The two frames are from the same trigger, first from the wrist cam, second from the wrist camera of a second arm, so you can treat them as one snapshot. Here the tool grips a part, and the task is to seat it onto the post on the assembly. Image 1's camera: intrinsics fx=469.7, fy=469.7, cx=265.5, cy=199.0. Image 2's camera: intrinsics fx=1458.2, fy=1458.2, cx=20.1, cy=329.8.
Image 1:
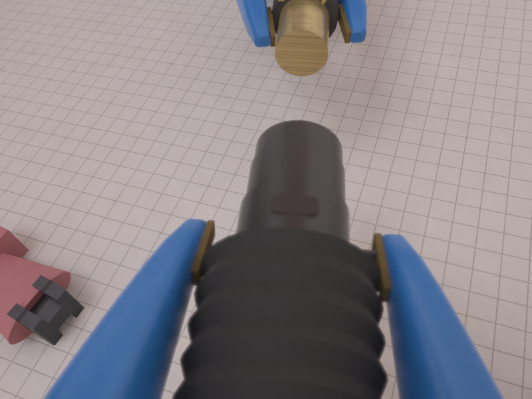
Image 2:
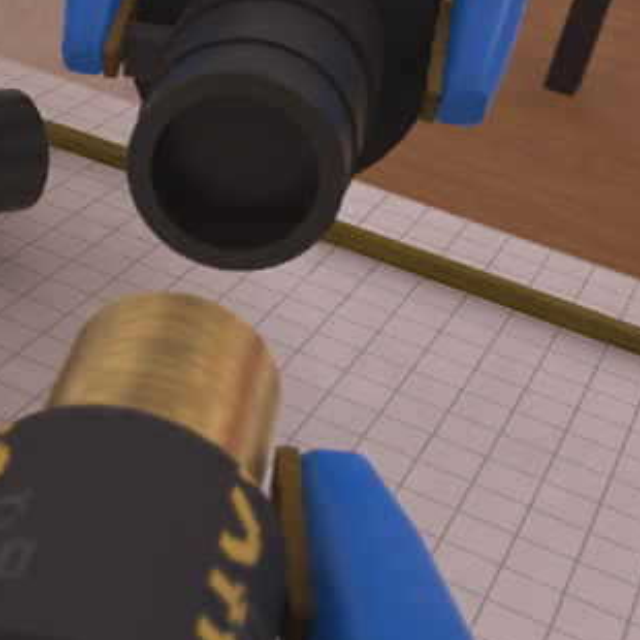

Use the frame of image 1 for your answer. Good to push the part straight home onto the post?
Not yet. Shift the part 2 mm left and 1 mm to the near side. Then slide it straight on.
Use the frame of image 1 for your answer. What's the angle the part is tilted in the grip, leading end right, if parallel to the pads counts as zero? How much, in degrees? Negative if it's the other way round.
0
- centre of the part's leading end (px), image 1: x=298, y=152
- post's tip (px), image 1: x=301, y=54
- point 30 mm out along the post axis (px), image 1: x=296, y=111
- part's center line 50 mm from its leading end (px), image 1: x=286, y=314
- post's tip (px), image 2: x=172, y=386
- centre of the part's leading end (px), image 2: x=233, y=174
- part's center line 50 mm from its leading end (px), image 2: x=287, y=29
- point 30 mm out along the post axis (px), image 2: x=226, y=232
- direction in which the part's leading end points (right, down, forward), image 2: [-0.27, 0.50, -0.83]
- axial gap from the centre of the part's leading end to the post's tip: 46 mm
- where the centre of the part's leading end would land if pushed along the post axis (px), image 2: x=152, y=393
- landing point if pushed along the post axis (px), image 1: x=305, y=57
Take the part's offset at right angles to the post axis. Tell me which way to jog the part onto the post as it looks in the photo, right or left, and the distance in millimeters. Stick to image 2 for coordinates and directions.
Right, 1 millimeter
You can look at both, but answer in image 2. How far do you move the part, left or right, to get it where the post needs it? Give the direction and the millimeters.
1 mm right
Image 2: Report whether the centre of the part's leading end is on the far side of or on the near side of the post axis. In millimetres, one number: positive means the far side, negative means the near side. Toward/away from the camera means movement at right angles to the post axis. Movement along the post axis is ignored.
+1
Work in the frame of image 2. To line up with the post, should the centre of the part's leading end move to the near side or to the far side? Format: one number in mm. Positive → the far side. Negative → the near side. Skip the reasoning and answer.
-1
